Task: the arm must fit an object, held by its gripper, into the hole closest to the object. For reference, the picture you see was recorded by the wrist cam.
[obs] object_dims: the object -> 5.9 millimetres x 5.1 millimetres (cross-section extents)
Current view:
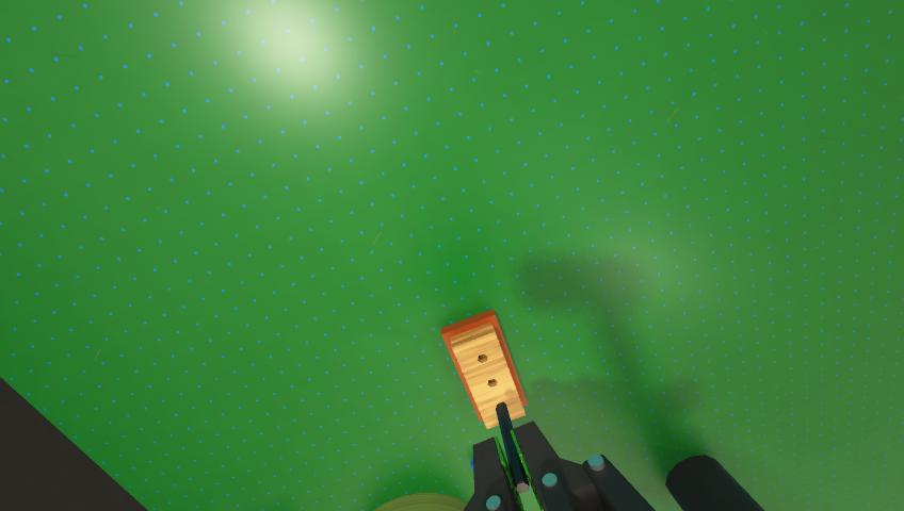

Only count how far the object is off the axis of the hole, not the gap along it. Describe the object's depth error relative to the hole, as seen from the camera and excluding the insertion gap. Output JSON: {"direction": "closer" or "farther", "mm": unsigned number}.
{"direction": "closer", "mm": 6.3}
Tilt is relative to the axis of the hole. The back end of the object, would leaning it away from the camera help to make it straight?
Yes
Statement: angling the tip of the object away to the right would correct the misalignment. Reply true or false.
false
